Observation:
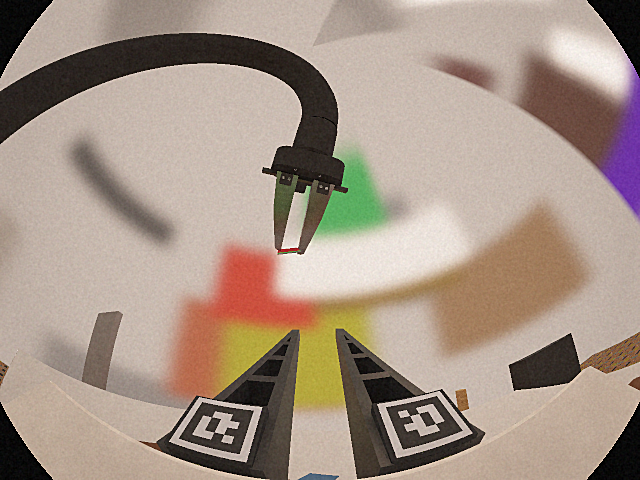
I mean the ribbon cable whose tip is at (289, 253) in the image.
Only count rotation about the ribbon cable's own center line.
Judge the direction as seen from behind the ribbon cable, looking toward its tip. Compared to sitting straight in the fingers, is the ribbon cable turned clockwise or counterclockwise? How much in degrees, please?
19° clockwise
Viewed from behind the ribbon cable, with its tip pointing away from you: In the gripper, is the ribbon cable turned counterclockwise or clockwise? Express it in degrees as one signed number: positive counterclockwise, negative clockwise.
-19
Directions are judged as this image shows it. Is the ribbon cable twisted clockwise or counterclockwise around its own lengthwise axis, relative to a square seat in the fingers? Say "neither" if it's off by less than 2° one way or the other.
counterclockwise
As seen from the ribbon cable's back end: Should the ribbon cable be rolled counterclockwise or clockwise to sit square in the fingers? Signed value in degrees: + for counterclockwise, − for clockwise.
19
